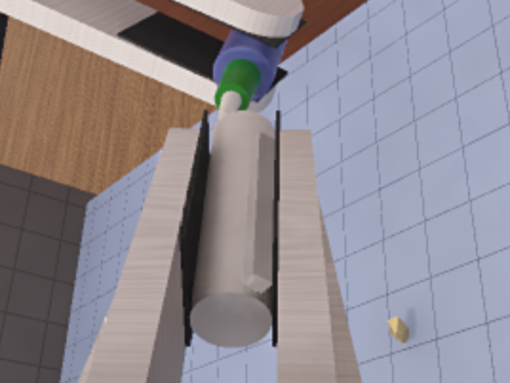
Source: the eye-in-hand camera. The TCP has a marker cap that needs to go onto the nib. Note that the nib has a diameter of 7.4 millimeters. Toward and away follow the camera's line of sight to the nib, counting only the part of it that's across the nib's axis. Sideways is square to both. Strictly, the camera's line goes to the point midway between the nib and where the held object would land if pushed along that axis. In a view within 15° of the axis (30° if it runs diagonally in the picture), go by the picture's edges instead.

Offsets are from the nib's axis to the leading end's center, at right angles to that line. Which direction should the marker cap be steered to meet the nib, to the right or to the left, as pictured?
It should be steered to the left.
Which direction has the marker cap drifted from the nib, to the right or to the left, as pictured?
It has drifted to the right.
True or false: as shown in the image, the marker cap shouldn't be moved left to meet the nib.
False
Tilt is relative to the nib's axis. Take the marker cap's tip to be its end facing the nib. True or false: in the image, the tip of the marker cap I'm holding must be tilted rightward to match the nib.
True
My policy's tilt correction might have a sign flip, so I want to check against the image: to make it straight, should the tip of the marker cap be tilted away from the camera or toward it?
The tip should be tilted away from the camera.
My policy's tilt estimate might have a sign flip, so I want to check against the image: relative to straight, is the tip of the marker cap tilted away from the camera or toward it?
The tip is tilted toward the camera.
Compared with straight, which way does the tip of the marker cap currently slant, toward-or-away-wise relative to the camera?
Toward the camera
